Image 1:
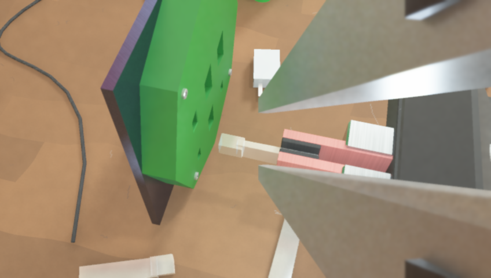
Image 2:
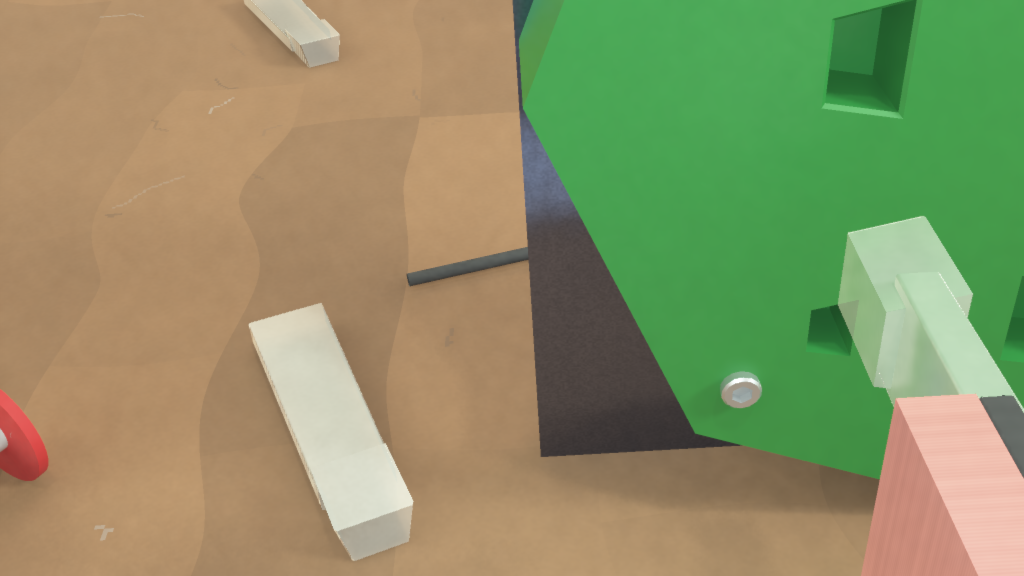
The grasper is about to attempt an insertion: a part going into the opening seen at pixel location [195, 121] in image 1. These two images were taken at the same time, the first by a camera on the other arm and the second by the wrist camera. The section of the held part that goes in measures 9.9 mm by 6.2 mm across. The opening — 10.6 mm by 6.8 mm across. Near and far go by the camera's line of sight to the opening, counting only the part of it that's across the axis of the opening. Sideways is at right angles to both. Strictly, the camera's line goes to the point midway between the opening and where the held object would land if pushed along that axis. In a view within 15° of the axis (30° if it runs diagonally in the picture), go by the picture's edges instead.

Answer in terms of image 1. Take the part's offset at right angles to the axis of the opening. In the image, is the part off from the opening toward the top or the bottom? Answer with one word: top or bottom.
bottom
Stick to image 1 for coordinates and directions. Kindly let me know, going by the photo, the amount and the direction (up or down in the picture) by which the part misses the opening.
Down, 7.9 mm
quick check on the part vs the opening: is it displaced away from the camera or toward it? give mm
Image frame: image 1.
away from the camera, 10.7 mm
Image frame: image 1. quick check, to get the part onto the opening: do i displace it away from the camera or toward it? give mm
toward the camera, 10.7 mm
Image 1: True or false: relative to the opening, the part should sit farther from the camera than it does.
False
